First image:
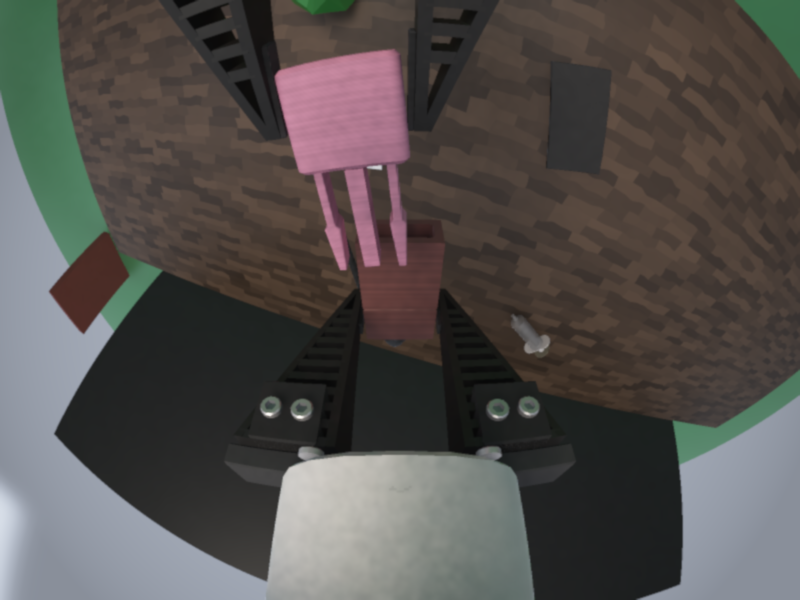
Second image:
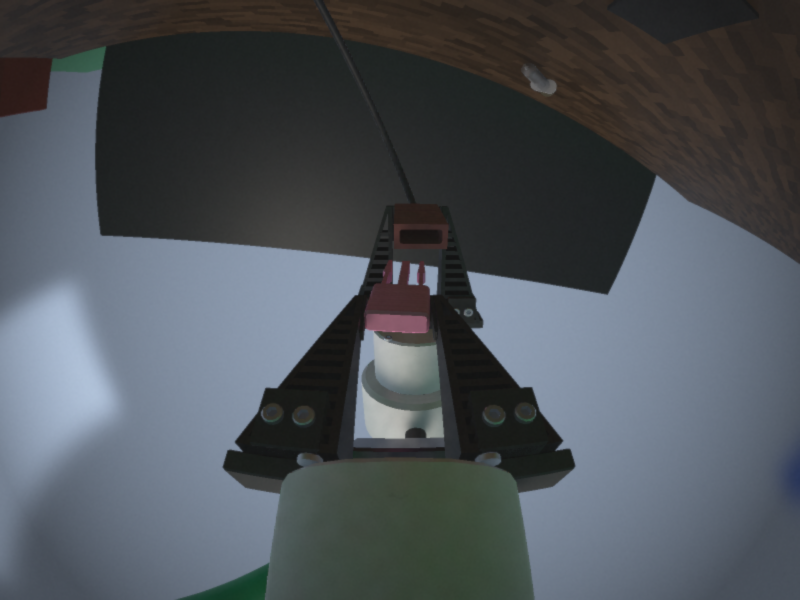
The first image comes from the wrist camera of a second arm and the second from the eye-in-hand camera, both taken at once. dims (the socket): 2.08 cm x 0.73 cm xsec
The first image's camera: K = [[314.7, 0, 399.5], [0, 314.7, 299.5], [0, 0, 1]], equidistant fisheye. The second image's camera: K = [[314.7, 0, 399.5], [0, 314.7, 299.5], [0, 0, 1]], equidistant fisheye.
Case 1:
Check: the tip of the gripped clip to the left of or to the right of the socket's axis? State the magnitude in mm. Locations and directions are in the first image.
left, 7.7 mm
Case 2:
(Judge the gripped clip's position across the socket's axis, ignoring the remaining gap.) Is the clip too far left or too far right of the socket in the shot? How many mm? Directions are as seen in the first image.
Left, 7.7 mm
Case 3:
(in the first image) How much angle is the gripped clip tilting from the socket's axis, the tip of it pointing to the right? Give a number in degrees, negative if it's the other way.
5
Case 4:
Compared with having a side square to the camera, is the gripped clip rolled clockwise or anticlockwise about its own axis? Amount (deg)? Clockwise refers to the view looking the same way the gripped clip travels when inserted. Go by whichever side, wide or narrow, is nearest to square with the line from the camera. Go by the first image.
clockwise, 11 deg
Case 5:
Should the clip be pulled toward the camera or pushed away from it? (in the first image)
pushed
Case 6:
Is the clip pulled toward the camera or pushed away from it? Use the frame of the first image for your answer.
pulled
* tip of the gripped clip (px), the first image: [373, 260]
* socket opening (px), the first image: [400, 230]
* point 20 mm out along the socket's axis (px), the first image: [400, 169]
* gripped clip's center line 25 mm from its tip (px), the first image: [357, 173]
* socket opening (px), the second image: [420, 236]
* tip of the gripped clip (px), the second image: [406, 266]
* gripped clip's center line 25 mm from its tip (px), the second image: [402, 289]
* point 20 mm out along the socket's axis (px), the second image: [424, 251]
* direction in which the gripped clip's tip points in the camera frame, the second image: [0.09, -0.49, 0.87]
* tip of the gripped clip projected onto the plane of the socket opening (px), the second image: [406, 265]
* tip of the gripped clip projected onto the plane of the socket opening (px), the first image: [373, 262]
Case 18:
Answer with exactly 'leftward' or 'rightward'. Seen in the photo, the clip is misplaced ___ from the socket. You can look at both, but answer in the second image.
leftward
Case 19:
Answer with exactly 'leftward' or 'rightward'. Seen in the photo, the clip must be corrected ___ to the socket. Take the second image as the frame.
rightward
